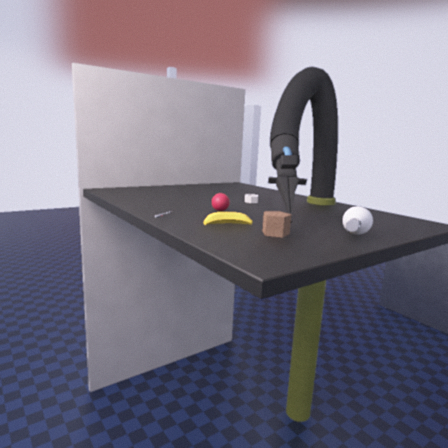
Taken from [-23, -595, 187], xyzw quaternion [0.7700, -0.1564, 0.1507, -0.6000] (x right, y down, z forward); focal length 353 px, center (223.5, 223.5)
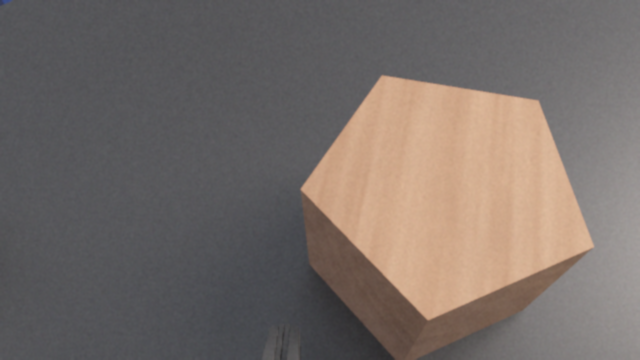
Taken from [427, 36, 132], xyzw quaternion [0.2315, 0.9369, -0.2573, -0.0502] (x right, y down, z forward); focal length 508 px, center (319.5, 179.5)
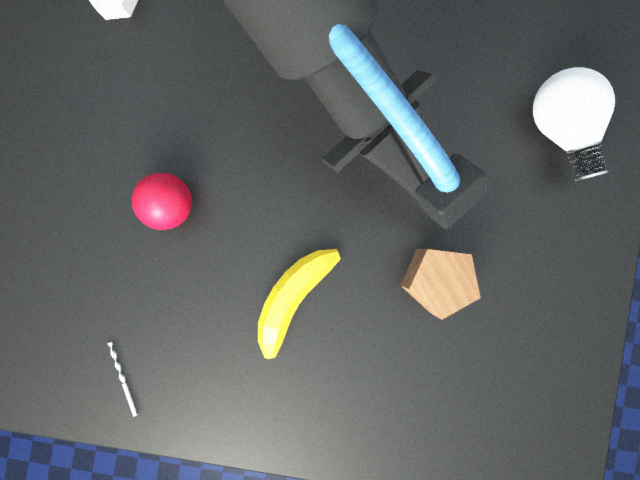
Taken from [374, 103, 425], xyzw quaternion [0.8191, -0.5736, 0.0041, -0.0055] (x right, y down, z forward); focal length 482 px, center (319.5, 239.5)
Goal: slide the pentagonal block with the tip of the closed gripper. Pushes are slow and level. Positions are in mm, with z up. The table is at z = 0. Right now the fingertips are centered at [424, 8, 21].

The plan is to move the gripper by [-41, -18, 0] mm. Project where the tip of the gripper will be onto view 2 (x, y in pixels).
[402, 194]

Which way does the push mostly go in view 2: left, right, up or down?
up

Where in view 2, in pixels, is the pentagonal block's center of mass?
[430, 221]

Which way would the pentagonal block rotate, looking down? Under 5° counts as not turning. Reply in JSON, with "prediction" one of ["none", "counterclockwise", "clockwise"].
{"prediction": "clockwise"}

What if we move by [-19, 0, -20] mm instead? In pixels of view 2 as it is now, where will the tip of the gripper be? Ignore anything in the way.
[356, 320]

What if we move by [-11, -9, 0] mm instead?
[312, 275]

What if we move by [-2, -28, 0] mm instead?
[242, 229]
